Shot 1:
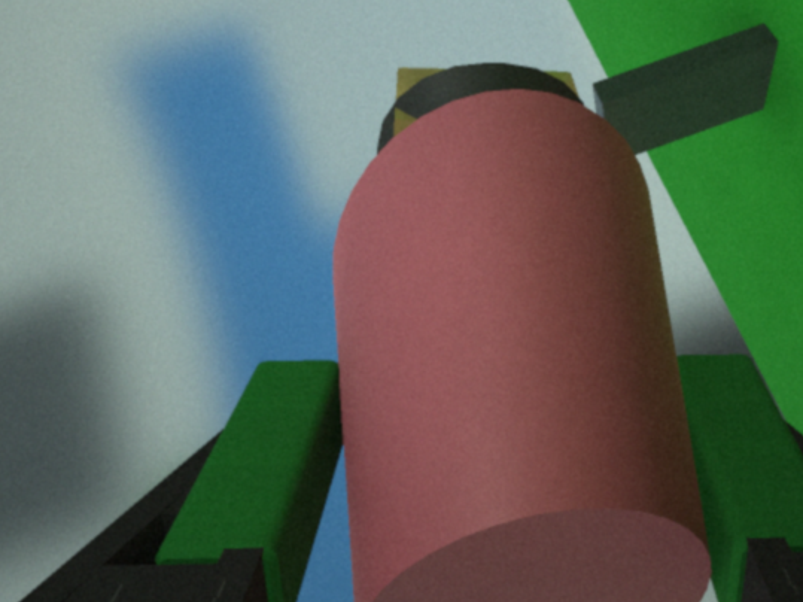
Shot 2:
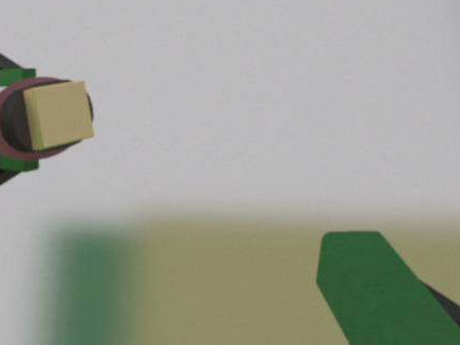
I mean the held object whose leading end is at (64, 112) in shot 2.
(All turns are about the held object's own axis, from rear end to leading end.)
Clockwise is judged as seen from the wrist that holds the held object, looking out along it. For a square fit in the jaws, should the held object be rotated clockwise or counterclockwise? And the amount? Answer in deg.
counterclockwise, 6°
